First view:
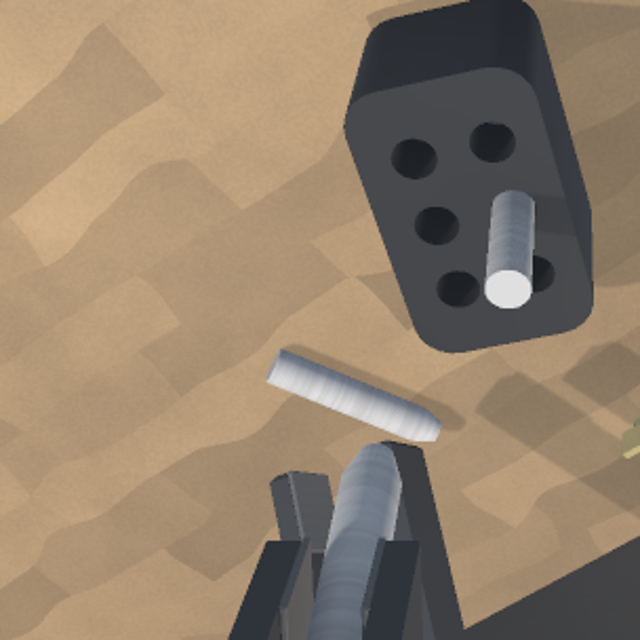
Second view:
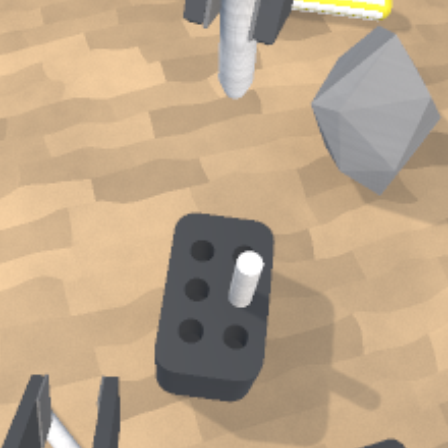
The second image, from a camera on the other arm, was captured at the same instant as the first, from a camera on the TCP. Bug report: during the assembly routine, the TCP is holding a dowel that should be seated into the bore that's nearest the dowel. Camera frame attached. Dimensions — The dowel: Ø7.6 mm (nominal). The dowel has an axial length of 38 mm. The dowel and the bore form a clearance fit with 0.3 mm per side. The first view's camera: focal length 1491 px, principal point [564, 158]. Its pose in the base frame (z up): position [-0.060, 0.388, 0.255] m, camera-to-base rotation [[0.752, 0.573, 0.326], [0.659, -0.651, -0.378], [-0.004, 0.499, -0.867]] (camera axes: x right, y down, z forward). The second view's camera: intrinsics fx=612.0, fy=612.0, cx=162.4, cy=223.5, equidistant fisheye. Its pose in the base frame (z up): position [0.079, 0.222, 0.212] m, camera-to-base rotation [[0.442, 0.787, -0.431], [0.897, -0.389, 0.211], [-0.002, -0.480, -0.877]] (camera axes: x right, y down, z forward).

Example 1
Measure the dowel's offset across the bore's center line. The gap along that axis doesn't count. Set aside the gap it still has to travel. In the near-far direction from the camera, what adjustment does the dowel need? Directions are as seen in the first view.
Move it farther from the camera.

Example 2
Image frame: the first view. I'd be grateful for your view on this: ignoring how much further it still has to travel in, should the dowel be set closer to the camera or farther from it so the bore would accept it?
farther

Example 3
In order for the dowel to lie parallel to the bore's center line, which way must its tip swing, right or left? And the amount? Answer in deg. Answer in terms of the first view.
Left, 1°

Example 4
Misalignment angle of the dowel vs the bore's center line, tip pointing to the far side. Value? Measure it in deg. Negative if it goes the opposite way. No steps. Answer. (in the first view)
-4

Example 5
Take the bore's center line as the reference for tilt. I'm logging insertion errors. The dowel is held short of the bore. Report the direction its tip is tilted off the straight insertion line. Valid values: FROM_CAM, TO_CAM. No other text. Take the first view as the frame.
TO_CAM
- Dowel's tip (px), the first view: [376, 456]
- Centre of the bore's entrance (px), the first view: [414, 159]
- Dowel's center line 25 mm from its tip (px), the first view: [346, 614]
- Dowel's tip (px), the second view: [234, 90]
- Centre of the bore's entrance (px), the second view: [202, 250]
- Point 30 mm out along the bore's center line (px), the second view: [208, 204]
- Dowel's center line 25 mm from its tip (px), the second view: [240, 9]
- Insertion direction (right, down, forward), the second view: [0.00, 0.48, 0.88]
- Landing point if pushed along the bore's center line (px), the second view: [211, 248]
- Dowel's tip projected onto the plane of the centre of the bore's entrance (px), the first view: [428, 149]
